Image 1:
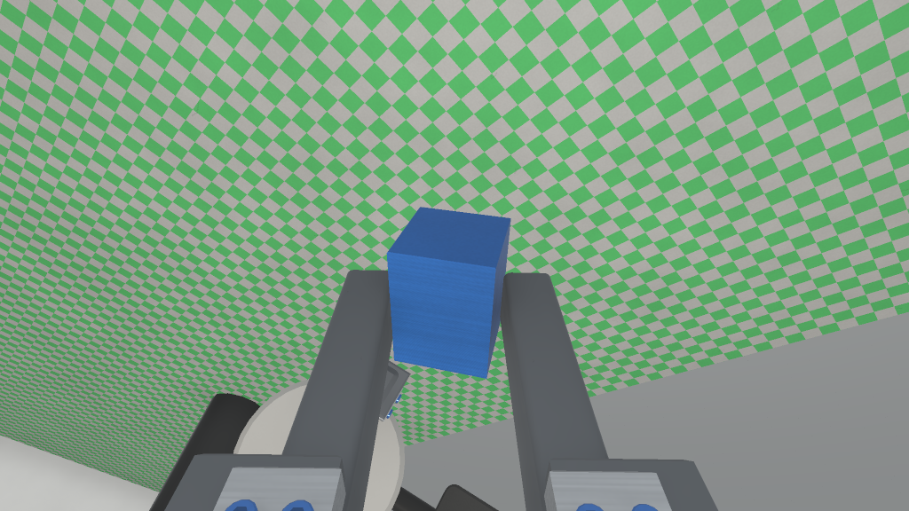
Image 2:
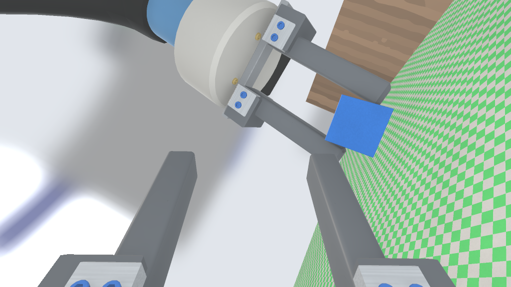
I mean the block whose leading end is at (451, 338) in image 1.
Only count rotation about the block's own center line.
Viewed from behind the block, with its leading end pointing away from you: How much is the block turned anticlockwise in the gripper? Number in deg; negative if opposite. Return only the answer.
-14
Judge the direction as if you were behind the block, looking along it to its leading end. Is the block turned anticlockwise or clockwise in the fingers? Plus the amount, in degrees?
clockwise, 14°
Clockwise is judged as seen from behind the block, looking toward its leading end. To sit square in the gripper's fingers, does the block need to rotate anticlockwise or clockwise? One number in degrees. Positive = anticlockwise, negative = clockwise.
14
